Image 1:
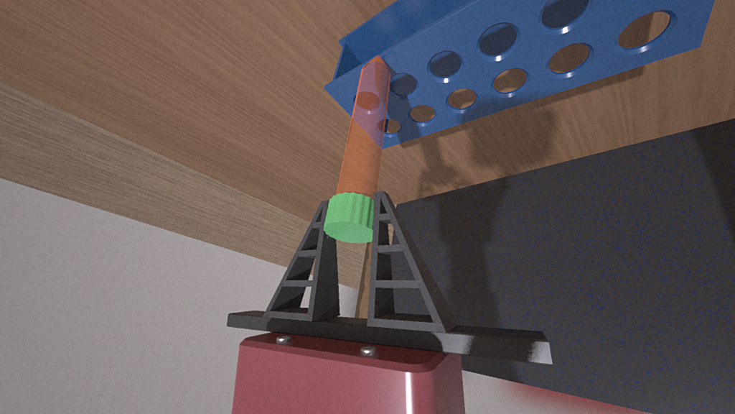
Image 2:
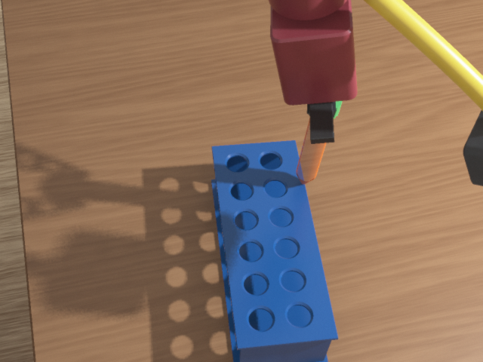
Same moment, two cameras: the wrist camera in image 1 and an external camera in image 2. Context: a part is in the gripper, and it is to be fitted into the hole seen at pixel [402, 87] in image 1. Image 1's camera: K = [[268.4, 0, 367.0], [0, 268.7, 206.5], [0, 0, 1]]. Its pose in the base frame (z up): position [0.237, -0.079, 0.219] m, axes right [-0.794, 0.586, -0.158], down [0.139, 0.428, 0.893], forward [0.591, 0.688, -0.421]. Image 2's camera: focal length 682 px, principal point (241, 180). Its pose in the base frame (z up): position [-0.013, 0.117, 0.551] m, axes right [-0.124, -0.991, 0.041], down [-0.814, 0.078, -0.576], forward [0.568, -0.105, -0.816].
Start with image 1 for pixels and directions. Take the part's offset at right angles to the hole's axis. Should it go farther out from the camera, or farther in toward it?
Farther out from the camera, 17.4 mm.

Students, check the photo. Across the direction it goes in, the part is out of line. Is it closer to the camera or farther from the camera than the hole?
Closer

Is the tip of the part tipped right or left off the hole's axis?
Left

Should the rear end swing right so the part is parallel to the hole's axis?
No

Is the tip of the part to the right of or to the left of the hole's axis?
Left

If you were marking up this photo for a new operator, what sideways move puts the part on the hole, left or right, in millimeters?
Right, 18.6 mm

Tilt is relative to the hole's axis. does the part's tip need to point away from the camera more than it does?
no

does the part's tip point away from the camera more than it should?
yes
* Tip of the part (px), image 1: (378, 59)
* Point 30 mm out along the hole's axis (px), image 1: (397, 120)
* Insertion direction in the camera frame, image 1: [0.16, -0.89, 0.42]
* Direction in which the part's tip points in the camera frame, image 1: [0.12, -0.87, 0.47]
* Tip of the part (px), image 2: (303, 182)
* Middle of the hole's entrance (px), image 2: (275, 187)
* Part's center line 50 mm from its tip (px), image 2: (312, 150)
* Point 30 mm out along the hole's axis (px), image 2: (278, 166)
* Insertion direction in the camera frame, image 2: [-0.04, 0.58, 0.82]
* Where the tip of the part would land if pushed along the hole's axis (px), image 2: (303, 182)
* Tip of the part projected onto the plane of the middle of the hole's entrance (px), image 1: (378, 58)

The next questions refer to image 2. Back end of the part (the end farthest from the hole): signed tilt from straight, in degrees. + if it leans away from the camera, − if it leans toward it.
-3°

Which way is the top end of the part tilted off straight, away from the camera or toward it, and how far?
Toward the camera, 3 degrees

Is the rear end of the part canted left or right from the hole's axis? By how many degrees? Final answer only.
Right, 2 degrees
